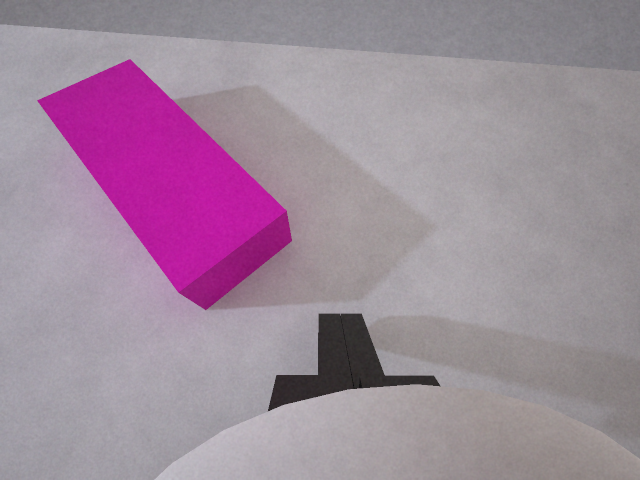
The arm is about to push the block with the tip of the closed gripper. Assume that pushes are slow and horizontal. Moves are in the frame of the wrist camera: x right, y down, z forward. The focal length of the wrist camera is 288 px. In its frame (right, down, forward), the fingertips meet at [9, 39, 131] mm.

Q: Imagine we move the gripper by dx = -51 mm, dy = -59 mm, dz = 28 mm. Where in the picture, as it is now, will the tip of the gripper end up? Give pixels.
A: [243, 204]

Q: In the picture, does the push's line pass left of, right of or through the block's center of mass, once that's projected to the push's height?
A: Right of it

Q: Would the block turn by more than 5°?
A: Yes

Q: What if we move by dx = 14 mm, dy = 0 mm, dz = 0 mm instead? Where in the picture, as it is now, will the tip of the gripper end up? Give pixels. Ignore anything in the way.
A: [369, 326]

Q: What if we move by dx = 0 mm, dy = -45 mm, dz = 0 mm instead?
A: [339, 227]
